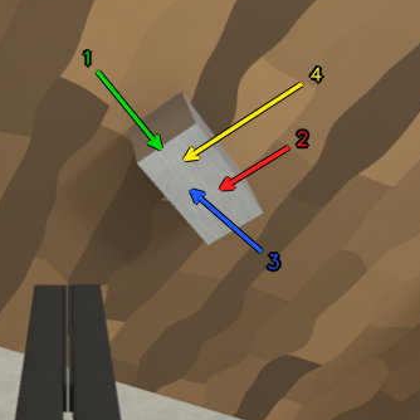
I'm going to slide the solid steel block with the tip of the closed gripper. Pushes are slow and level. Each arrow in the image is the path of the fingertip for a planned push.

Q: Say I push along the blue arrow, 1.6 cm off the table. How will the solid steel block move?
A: It slides, and turns clockwise by about 20° (seen from above).
